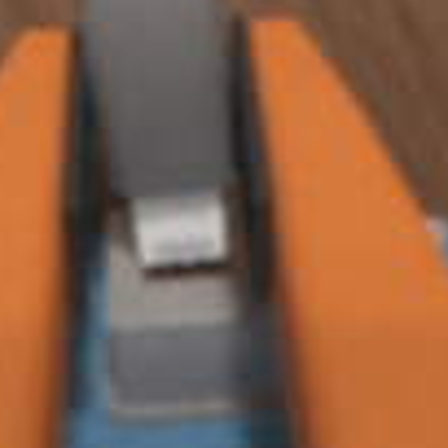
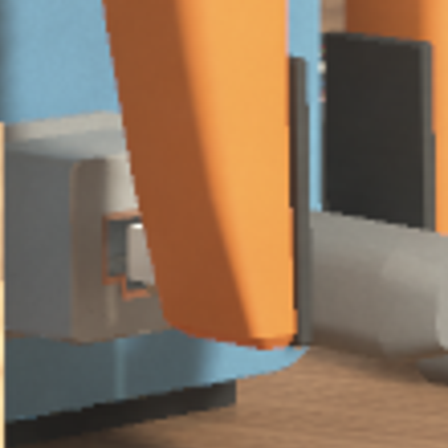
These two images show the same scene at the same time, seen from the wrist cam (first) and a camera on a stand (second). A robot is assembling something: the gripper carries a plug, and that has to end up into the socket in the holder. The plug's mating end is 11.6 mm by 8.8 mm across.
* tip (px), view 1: (184, 245)
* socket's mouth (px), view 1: (189, 257)
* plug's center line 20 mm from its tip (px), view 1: (167, 132)
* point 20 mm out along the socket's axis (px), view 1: (180, 147)
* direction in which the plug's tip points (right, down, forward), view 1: [0.13, 0.86, 0.49]
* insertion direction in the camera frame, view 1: [0.08, 0.86, 0.51]
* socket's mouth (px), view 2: (142, 243)
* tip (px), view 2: (158, 246)
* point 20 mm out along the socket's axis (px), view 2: (259, 265)
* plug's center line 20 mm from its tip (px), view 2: (282, 270)
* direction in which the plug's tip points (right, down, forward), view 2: [-0.63, -0.05, 0.78]
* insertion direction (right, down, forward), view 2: [-0.59, -0.04, 0.81]
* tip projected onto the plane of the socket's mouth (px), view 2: (145, 243)
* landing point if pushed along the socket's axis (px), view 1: (185, 257)
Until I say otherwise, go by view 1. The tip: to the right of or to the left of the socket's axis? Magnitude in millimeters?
0.7 mm left
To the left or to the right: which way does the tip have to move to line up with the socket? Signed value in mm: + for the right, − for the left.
0.7
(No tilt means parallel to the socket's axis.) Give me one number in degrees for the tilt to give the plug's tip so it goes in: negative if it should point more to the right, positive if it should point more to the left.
+2°
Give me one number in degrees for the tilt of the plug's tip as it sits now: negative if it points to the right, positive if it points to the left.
-2°
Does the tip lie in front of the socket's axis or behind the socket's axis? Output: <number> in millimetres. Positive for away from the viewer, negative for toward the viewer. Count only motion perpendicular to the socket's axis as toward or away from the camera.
0.1
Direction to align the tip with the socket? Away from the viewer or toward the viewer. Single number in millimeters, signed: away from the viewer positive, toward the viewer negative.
-0.1
